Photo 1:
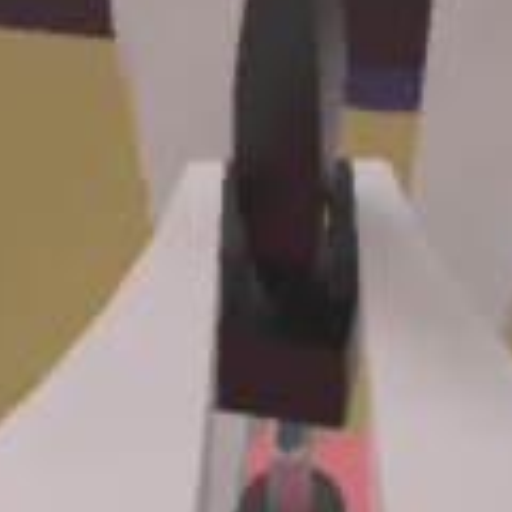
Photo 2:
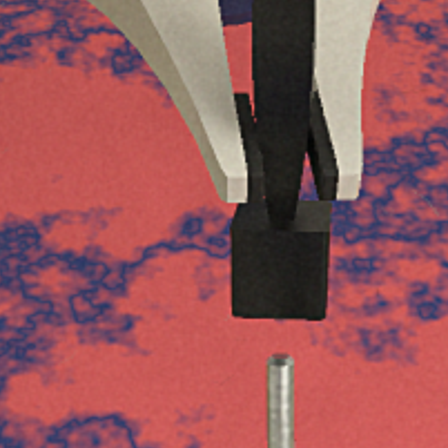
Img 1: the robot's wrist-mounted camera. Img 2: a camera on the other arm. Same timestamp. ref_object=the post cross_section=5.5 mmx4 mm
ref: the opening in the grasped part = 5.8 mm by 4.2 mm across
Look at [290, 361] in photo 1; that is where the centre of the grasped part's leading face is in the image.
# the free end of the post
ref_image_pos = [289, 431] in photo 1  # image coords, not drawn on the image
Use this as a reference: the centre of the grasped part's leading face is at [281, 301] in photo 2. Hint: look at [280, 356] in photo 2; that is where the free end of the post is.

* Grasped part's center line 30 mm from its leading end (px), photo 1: [289, 117]
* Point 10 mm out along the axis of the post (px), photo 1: [288, 380]
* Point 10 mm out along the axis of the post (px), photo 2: [279, 281]
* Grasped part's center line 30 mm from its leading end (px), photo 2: [284, 46]
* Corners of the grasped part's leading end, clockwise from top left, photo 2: [240, 281], [328, 284], [326, 321], [230, 318]
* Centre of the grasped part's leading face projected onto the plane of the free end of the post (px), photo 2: [281, 360]
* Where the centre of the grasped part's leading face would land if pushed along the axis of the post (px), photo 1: [291, 402]
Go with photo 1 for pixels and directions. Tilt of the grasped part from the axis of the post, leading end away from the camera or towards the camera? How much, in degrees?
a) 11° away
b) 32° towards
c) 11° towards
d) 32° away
c
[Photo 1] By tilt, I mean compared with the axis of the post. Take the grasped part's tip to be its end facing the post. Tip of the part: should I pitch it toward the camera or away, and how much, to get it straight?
Away, 11°
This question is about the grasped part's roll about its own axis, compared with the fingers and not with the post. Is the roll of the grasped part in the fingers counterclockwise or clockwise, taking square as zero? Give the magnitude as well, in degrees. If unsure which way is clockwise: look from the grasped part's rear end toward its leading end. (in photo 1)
Clockwise, 12°
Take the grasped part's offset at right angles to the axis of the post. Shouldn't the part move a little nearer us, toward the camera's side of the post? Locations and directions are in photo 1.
Yes
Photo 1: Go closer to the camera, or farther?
Closer.
